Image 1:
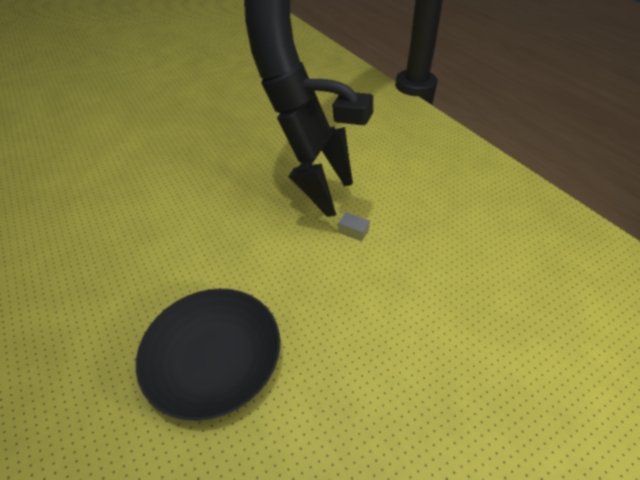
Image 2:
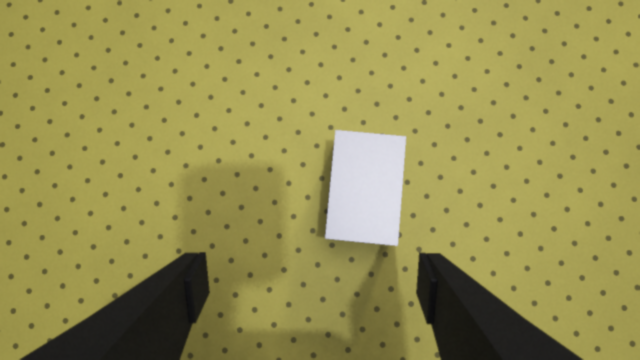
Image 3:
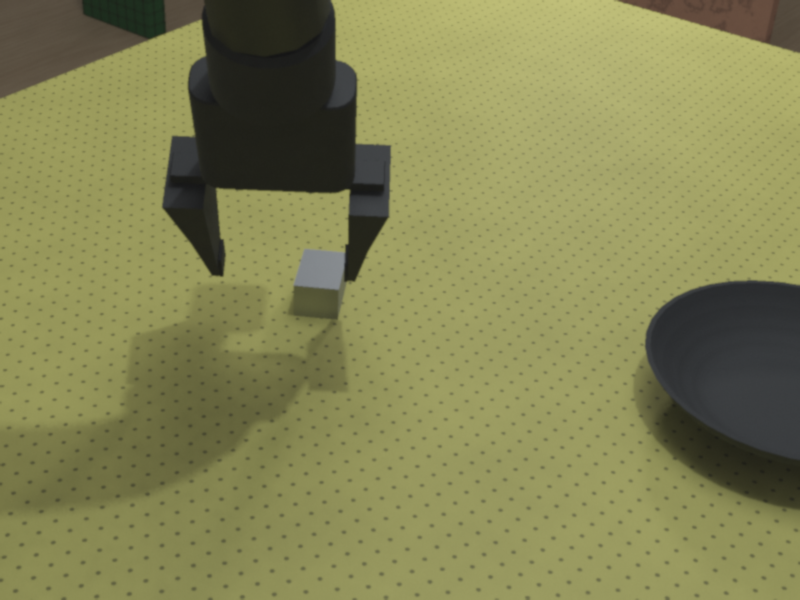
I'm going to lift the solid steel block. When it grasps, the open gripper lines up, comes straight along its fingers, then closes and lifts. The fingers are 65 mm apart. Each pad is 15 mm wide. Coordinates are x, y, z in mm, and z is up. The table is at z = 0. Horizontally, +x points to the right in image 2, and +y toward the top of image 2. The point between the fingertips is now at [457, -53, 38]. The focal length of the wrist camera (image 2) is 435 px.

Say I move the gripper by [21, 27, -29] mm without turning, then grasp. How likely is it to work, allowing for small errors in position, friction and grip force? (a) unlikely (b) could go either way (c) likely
c
